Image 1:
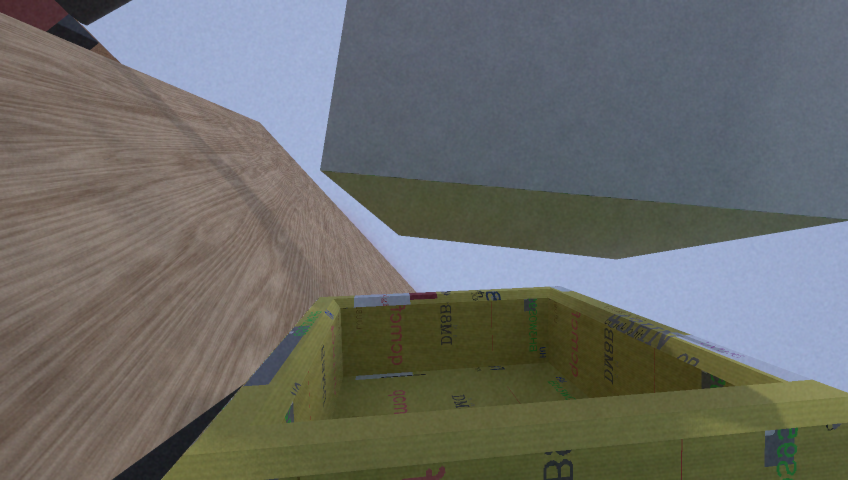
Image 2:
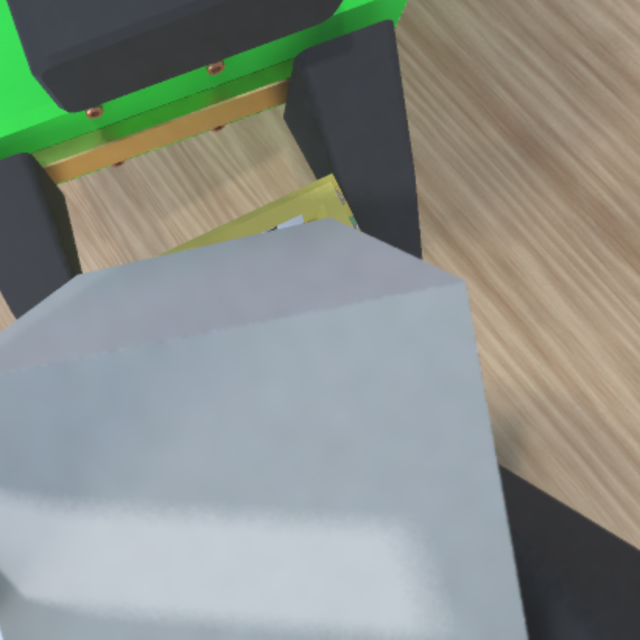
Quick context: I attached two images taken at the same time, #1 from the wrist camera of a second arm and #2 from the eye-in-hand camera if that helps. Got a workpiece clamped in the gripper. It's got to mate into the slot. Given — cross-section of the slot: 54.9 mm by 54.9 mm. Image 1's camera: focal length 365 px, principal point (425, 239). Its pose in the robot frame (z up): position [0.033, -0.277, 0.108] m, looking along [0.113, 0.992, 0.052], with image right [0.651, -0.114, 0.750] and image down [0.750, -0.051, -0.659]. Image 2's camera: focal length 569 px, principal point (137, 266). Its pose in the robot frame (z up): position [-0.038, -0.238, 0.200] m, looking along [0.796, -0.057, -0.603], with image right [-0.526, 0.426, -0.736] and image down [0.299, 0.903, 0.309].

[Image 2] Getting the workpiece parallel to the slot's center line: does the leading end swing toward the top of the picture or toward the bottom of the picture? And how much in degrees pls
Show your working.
Leading end at (227, 367)
50 mm back along its center line: (230, 516)
If it were straight, that would be at (268, 431)
The difference has a component of 89.4 px toward the bottom of the picture
At about 8.82 px/mm, that's 89.4 / 8.82 = 10.1 mm
Its back end leans asin(10.1 / 50) = 12° that way, so its leading end points toward the top of the picture
So: Down, 12°

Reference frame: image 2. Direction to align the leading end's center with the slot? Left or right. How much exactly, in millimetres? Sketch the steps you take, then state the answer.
Leading end at (227, 367), slot at (261, 373)
Gap along the axis ≈ 17.4 mm
Pushed straight in, it lands at (220, 357)
Its miss has a component of 41.5 px left
Scale that way ≈ 4.36 px/mm
Offset = 41.5 / 4.36 = 9.5 mm
So: Right, 9.5 mm

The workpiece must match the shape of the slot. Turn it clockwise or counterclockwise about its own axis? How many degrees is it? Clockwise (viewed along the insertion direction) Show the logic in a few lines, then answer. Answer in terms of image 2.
Across its leading end, its midline runs from (108, 390) to (356, 343)
Matched to the slot, that would run from (117, 413) to (347, 318)
So it's rolled about 12° clockwise
So: Counterclockwise, 12°

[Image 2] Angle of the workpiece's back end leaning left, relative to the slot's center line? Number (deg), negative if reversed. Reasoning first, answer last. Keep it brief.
Leading end at (227, 367)
50 mm back along its center line: (230, 516)
If it were straight, that would be at (268, 431)
The difference has a component of 37.2 px left
At about 8.81 px/mm, that's 37.2 / 8.81 = 4.2 mm
Its back end leans asin(4.2 / 50) = 5° that way, so its leading end points right
So: 5

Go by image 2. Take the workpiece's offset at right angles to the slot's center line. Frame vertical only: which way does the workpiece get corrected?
Toward the bottom

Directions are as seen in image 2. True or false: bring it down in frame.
True

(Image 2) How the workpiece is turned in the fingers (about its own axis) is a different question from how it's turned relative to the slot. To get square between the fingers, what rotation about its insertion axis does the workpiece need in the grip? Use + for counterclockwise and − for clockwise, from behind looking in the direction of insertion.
-14°

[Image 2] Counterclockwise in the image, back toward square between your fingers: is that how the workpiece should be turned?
No

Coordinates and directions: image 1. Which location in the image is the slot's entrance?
(472, 324)

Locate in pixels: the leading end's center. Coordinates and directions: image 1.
(522, 231)

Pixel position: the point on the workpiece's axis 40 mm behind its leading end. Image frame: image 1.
(543, 10)

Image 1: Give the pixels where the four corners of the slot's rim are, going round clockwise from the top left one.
(340, 300), (547, 290), (750, 376), (276, 413)

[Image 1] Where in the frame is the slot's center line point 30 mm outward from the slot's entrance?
(469, 162)

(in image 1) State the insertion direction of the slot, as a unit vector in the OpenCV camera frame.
[0.02, 1.00, 0.05]

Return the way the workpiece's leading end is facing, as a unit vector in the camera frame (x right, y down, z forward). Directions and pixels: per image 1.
[-0.12, 0.99, -0.11]

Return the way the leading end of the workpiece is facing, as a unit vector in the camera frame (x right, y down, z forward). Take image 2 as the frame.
[0.15, -0.17, 0.97]

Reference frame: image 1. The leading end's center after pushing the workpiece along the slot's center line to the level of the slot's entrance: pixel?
(523, 334)

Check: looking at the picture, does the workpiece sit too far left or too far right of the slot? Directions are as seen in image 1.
Too far right

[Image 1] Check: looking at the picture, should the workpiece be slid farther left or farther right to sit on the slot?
Farther left
